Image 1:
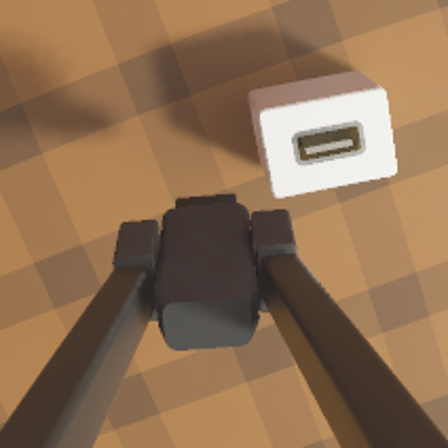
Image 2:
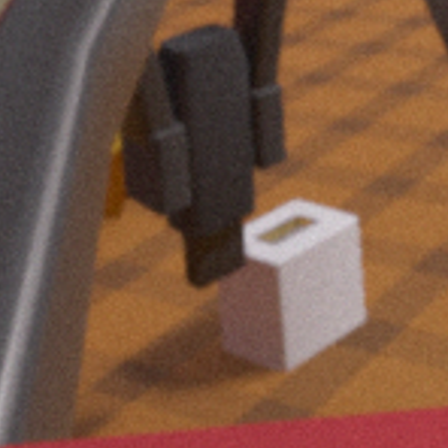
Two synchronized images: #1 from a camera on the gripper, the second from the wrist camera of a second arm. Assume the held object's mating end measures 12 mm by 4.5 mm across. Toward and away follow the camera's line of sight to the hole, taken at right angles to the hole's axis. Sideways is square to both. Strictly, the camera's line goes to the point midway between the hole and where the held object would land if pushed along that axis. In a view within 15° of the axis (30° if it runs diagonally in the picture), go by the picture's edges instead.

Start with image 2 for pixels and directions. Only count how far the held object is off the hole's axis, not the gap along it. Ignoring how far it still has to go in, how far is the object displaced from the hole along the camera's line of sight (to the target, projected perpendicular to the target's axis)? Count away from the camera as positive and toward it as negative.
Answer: -23.2 mm
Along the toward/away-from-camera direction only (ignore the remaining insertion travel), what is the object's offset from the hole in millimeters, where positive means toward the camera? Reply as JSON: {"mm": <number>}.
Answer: {"mm": 23.2}
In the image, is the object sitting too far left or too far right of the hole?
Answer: Left
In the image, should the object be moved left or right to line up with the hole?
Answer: Right
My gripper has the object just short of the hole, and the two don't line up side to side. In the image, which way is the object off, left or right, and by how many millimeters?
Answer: Left, 14.8 mm
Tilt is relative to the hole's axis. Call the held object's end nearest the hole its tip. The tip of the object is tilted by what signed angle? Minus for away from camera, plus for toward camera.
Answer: -6°
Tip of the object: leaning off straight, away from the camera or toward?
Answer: Away
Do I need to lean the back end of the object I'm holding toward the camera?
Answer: No.
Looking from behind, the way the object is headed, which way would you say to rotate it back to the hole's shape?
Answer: Counterclockwise.
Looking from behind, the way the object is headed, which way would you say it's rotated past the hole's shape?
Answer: Clockwise.
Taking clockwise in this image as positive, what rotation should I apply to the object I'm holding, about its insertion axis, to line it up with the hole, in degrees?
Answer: -7°
